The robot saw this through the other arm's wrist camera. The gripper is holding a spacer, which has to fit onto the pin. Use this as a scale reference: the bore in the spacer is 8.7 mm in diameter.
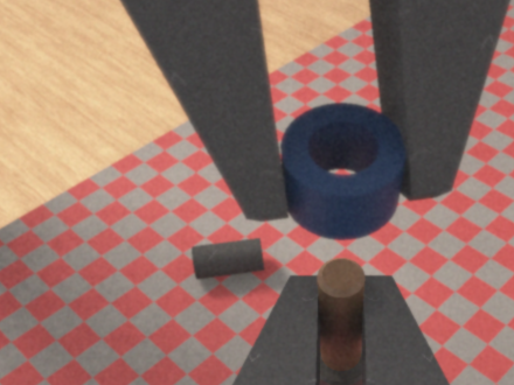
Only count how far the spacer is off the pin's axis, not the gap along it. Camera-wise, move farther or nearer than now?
Farther
